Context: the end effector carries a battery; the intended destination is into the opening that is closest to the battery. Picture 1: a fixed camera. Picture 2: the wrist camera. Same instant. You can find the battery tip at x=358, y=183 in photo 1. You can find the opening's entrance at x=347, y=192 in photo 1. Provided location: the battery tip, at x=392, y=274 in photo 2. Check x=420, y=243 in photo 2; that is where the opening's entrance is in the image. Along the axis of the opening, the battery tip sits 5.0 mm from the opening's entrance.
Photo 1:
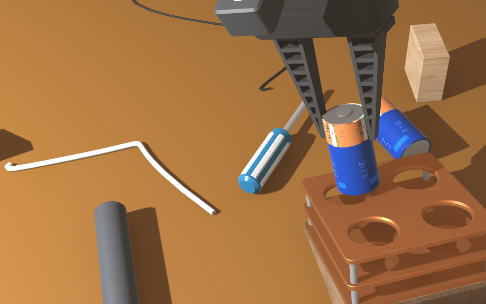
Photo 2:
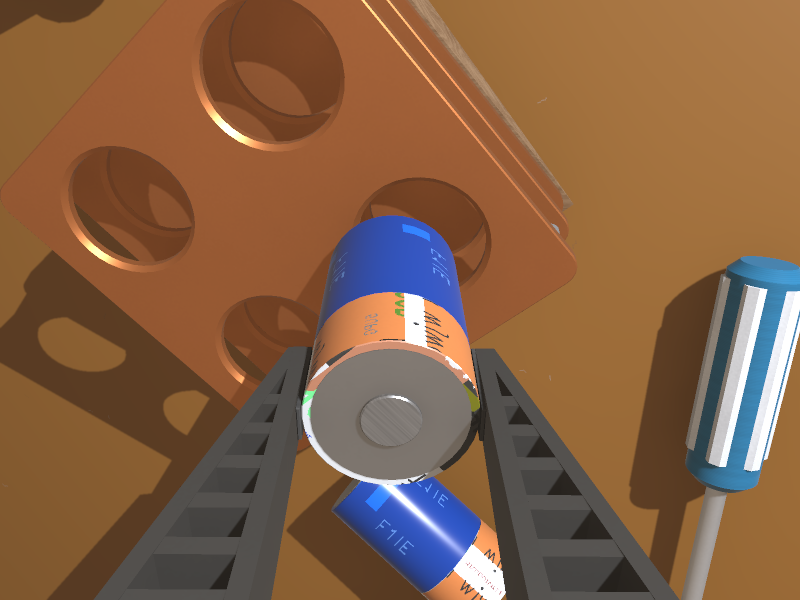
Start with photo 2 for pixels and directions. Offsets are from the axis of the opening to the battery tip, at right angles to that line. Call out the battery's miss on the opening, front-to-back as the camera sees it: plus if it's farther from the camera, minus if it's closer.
+7.9 mm
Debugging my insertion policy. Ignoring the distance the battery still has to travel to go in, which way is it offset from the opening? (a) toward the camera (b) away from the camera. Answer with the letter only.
b
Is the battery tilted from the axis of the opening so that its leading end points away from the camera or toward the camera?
away
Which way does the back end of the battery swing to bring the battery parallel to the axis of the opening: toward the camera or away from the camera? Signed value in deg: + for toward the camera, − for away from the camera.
-5
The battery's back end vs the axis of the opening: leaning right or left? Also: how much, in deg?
right, 6°
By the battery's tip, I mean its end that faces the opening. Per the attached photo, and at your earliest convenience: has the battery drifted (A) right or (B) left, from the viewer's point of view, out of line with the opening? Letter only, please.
B
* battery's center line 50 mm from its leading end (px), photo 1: x=346, y=126
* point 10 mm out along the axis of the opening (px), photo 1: x=346, y=181
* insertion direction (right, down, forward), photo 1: [0.12, 0.87, 0.47]
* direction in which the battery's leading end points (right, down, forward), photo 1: [0.24, 0.85, 0.46]
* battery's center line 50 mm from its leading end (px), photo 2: x=391, y=384
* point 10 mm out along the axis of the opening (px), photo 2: x=417, y=261
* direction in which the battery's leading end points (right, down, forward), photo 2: [0.00, -0.47, 0.88]
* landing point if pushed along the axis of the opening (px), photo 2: x=394, y=265
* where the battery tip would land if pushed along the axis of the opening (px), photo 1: x=358, y=189
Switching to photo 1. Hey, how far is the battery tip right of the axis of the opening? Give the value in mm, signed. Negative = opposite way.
9.0
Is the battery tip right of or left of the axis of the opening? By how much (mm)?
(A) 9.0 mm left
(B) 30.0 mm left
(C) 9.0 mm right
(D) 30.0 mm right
C
